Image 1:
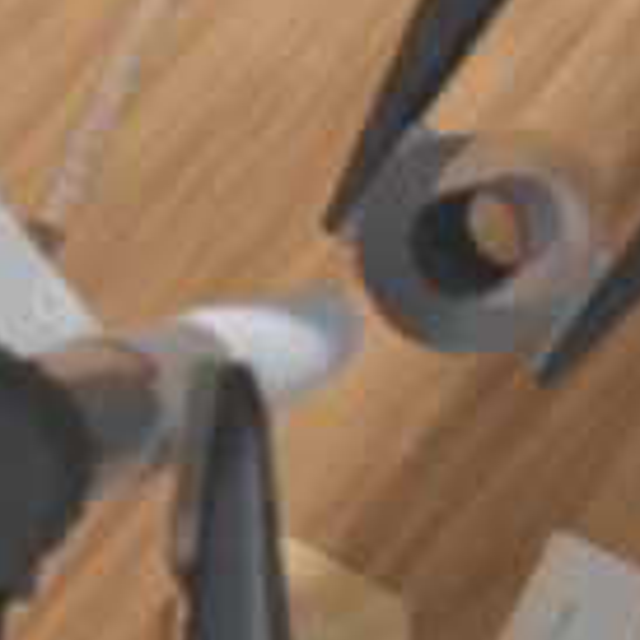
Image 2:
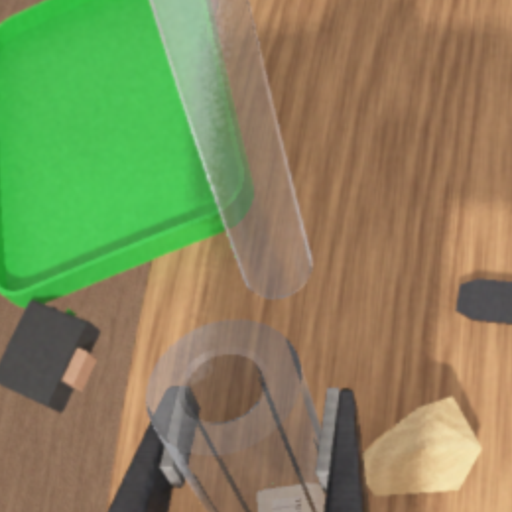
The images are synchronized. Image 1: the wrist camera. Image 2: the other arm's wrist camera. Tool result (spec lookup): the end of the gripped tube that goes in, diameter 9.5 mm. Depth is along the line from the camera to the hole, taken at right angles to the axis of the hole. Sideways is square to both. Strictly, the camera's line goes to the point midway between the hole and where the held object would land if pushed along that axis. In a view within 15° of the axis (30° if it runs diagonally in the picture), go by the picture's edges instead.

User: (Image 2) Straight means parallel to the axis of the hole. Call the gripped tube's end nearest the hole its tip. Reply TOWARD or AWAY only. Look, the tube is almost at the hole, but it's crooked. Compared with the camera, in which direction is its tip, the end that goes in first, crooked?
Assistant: AWAY

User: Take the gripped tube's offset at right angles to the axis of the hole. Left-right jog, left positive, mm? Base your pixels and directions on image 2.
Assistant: 12.1 mm

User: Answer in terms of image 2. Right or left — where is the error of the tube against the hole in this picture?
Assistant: Right

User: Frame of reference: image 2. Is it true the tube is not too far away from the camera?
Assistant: No

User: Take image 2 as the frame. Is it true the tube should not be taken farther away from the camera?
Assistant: Yes

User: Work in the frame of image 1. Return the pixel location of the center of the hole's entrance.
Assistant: x=463, y=245

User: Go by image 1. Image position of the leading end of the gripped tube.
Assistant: x=313, y=332

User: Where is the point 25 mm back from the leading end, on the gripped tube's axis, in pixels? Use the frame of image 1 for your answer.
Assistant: x=258, y=354

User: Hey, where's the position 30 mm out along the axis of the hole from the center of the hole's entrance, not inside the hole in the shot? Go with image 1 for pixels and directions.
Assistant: x=413, y=270

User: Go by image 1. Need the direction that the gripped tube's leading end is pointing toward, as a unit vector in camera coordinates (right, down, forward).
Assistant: [0.02, -0.04, 1.00]

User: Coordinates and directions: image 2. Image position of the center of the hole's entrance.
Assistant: x=222, y=384

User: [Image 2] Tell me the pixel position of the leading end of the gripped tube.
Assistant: x=279, y=273

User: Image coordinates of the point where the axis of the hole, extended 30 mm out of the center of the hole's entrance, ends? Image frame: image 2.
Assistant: x=153, y=222

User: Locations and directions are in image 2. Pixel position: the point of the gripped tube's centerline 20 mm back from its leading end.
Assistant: x=246, y=166

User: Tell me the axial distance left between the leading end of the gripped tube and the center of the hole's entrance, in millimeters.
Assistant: 5.3

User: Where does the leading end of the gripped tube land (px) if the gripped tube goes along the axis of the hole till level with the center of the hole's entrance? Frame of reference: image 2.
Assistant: x=286, y=298

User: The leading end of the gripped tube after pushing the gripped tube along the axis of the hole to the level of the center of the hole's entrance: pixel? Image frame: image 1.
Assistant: x=324, y=326

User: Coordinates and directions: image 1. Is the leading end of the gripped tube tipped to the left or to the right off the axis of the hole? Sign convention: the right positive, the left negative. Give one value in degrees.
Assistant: -1

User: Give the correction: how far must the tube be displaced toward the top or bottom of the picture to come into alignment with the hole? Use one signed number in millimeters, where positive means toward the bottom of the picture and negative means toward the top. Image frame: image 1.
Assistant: -7.9 mm

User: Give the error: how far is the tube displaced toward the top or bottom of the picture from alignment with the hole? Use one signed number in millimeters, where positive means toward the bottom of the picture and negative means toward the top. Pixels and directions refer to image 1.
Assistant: +7.9 mm
